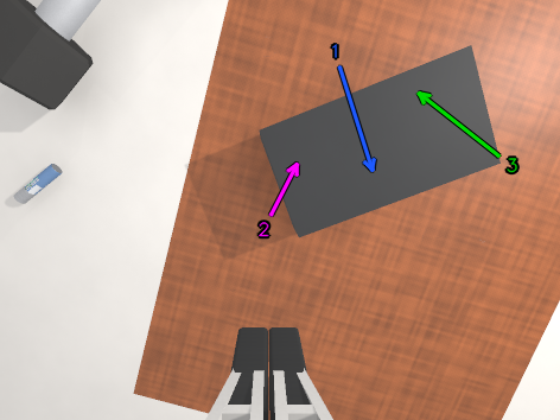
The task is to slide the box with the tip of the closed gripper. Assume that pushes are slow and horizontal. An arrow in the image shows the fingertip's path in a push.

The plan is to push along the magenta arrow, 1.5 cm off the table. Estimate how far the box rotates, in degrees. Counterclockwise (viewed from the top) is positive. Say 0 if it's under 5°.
-14
